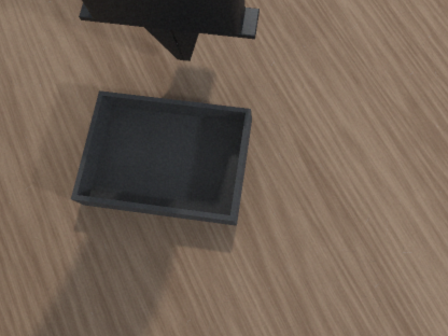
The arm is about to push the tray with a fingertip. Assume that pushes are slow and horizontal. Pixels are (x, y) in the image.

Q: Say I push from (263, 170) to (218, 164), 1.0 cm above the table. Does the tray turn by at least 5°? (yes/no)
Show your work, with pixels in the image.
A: In the image, it goes mostly left.
The center of mass is at (168, 158).
The push's line passes through the center of mass.
Pushing left, through the center of mass, slides it with almost no turn.
Answer: no
